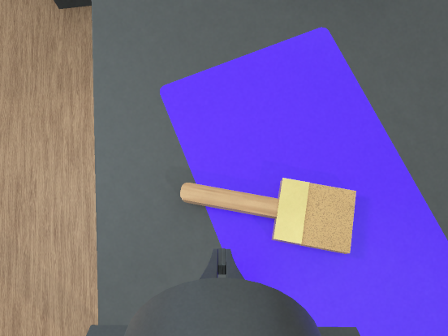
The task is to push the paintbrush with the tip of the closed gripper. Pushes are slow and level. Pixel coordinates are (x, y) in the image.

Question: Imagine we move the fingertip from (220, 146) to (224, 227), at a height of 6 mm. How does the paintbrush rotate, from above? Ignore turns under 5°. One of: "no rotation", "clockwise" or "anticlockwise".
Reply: anticlockwise
